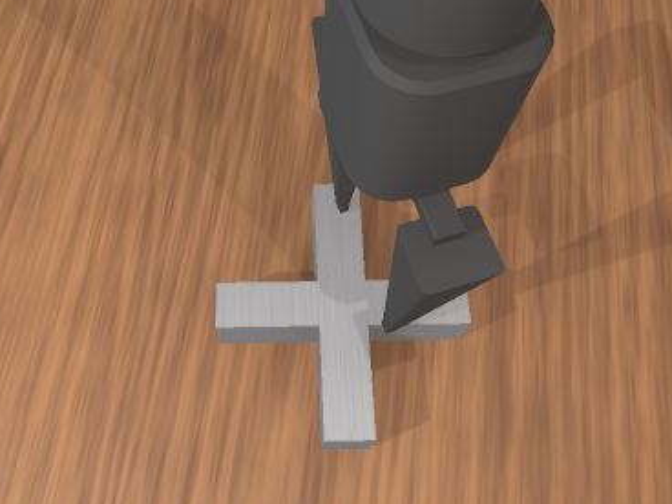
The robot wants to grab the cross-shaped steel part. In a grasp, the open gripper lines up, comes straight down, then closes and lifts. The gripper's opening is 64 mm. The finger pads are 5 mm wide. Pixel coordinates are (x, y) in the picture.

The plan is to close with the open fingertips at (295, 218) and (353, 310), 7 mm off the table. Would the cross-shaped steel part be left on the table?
Yes.
